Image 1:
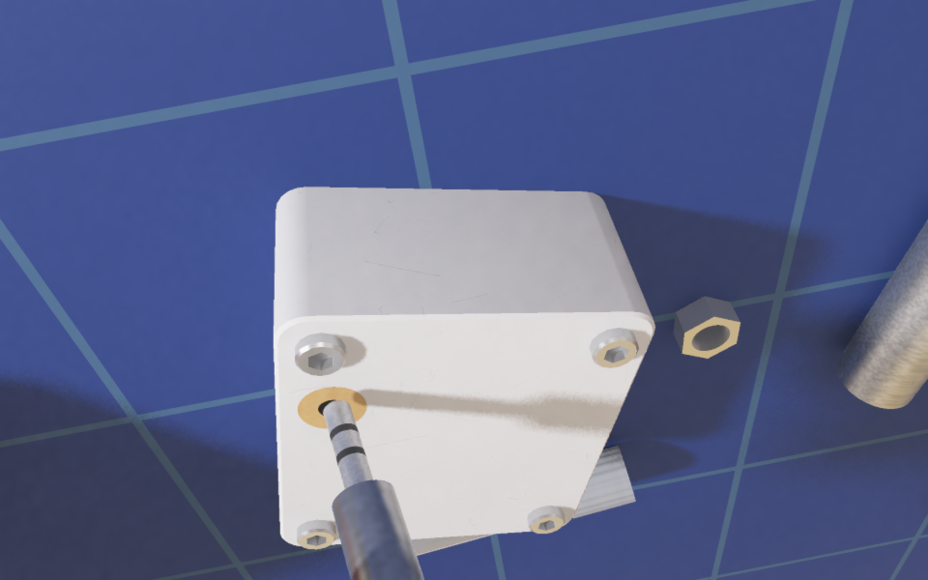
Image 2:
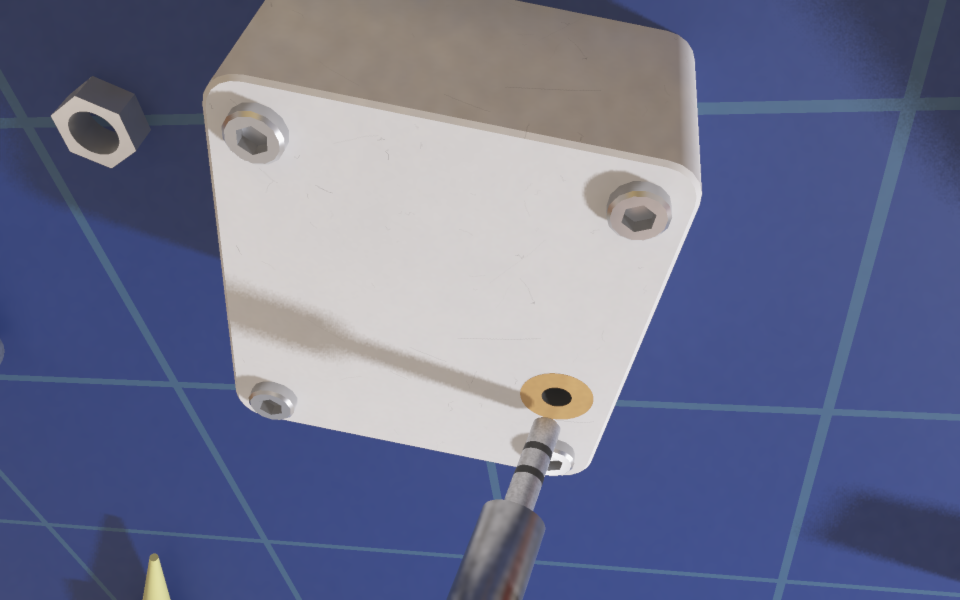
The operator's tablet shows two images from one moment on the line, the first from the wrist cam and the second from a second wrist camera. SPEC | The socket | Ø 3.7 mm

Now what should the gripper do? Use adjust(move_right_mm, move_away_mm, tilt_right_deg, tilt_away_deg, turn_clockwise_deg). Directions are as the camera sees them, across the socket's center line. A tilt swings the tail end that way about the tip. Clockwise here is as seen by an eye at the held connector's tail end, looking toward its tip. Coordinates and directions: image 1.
adjust(-0.5, 3.0, -11, 1, 0)
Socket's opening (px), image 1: [332, 408]
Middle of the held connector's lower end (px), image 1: [335, 406]
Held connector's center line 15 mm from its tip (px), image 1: [365, 506]
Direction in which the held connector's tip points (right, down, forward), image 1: [-0.33, -0.67, 0.66]
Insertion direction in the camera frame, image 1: [-0.15, -0.71, 0.69]
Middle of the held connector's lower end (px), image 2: [548, 423]
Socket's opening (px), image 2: [556, 396]
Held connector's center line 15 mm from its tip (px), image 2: [510, 527]
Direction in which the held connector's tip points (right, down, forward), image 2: [0.33, -0.68, 0.66]
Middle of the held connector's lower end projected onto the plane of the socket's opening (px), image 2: [549, 410]
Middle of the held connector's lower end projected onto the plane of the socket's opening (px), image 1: [335, 394]
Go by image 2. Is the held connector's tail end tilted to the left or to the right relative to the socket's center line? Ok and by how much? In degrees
11° left
